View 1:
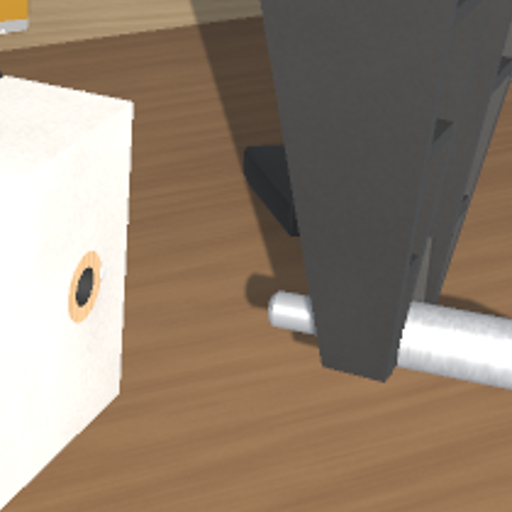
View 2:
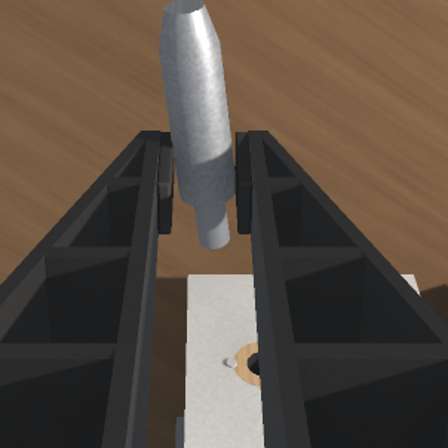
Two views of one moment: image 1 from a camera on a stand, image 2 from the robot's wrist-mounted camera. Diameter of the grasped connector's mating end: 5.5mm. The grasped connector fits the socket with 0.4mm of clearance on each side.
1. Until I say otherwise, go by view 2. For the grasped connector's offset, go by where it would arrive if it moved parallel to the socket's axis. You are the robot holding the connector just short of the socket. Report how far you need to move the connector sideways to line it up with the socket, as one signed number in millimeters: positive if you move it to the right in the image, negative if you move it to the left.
+9.3 mm
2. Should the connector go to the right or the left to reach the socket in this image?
The right
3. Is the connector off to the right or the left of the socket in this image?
The left
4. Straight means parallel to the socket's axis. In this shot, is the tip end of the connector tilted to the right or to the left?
It's tilted to the right.
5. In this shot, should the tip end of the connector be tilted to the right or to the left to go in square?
It should be tilted to the left.
